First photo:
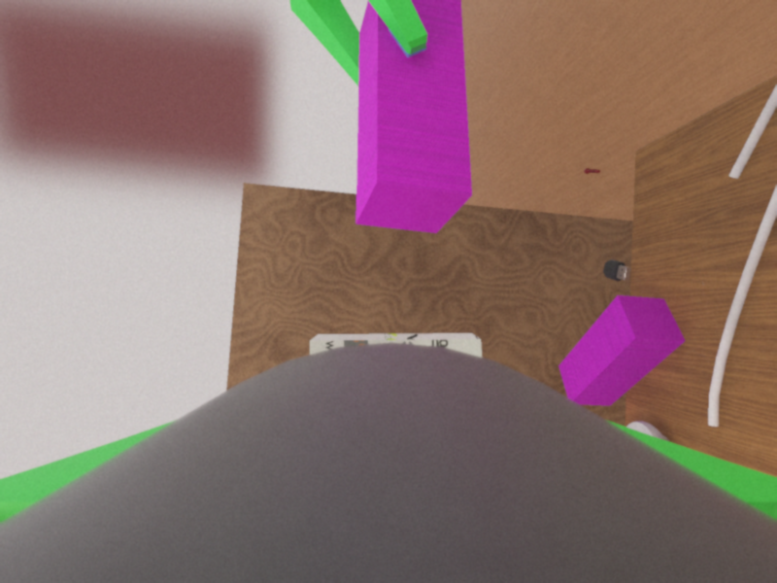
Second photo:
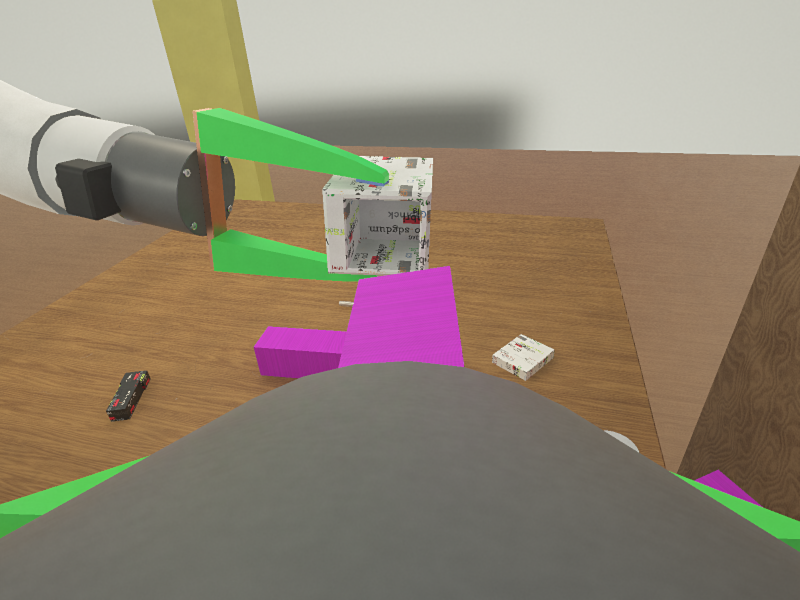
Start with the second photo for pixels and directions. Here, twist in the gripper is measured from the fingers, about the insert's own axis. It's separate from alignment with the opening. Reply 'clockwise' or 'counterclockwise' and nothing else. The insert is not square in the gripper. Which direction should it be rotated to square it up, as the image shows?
clockwise

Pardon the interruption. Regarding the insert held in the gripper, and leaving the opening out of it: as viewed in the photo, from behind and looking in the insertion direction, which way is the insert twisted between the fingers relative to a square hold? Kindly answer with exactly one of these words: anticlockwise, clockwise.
anticlockwise

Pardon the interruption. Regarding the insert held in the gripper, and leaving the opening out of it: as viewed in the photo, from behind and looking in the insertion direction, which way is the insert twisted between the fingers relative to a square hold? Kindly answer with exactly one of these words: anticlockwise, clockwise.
anticlockwise

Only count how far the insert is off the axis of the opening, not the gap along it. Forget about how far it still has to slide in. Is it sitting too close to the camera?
No

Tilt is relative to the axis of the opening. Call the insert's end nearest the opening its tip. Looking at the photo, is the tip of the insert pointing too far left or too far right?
It's pointing too far left.

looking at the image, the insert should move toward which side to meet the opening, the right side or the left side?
the left side

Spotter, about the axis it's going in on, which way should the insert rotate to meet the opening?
Clockwise

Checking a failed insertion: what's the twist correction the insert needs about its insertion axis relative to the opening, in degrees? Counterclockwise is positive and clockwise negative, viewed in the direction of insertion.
-10.9°

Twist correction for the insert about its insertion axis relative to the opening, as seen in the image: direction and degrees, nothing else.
clockwise 10.9°
